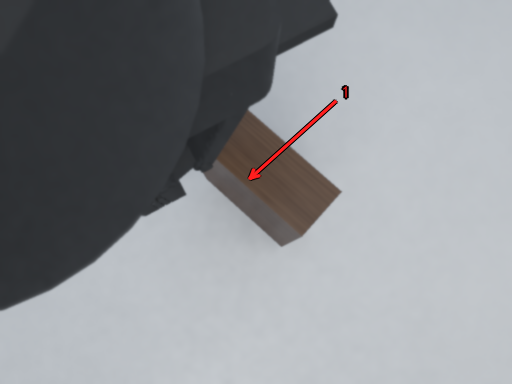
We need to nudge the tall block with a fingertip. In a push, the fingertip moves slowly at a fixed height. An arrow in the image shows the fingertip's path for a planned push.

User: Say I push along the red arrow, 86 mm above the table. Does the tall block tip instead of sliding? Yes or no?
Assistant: Yes
